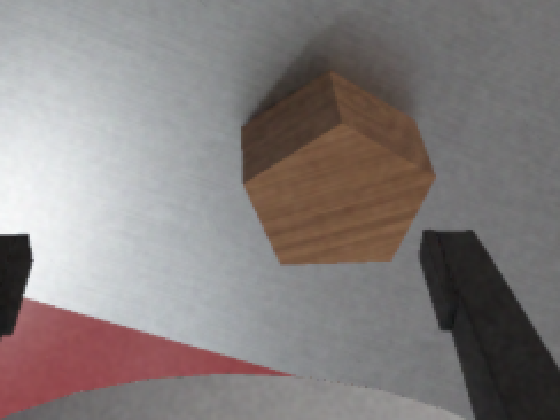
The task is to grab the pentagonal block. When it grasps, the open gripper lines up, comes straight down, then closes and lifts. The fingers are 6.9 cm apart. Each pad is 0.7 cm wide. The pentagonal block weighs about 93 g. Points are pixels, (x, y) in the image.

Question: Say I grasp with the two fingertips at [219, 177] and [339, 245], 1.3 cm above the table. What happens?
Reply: It slips out as the fingers close.
